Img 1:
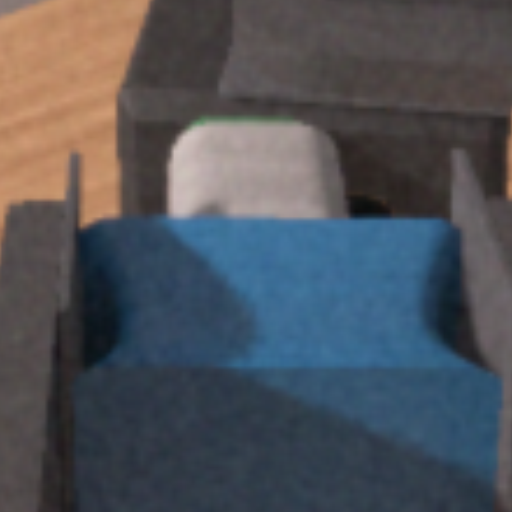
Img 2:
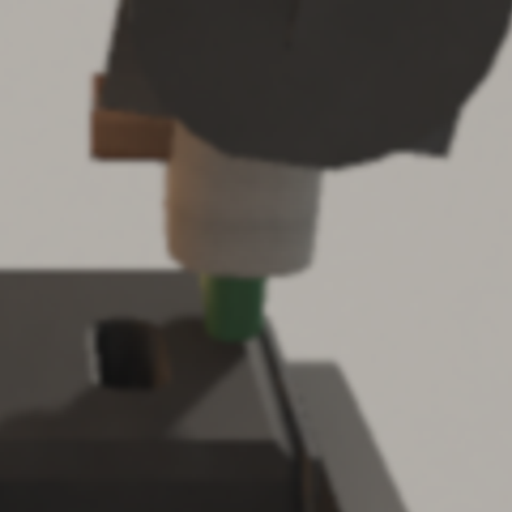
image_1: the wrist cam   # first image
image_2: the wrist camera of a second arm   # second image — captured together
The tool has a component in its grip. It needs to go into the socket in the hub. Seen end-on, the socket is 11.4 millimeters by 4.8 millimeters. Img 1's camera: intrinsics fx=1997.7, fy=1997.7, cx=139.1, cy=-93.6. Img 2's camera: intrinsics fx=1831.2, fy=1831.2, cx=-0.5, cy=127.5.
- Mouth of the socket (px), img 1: [324, 220]
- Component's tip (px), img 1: [249, 140]
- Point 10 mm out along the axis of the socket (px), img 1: [314, 288]
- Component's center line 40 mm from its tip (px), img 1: [281, 447]
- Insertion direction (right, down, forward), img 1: [0.16, -0.41, 0.90]
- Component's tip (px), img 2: [230, 303]
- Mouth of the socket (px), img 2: [127, 353]
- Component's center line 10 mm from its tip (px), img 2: [240, 190]
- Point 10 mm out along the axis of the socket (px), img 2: [131, 227]
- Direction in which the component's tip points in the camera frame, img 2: [-0.02, 0.88, 0.47]
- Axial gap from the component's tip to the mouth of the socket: 1 mm
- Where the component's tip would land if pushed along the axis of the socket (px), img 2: [229, 318]
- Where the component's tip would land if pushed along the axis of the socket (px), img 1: [251, 133]

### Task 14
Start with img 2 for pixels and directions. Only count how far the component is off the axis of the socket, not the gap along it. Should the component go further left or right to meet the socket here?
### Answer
left

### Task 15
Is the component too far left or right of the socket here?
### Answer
right

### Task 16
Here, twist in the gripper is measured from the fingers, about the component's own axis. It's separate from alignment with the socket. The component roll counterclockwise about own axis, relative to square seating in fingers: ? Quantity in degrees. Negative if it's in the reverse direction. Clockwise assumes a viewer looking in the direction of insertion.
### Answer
-1.1

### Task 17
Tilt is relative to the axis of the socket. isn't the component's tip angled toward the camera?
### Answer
no

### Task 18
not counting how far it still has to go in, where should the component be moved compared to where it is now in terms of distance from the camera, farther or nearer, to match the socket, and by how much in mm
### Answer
nearer, 7 mm

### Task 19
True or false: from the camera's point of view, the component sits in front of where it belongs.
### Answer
False
